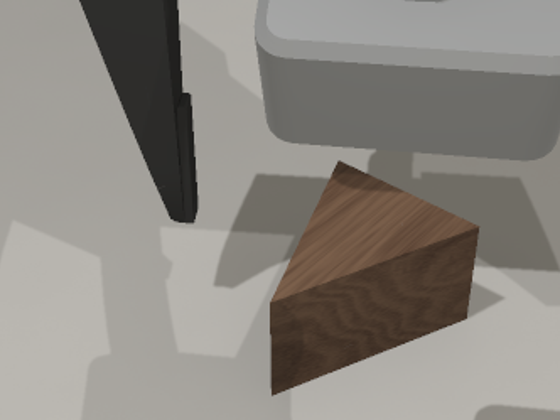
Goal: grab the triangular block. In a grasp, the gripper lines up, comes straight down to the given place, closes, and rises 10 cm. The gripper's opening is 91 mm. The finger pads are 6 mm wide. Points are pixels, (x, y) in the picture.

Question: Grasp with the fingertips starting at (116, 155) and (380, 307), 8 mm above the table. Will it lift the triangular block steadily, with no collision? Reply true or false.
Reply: false
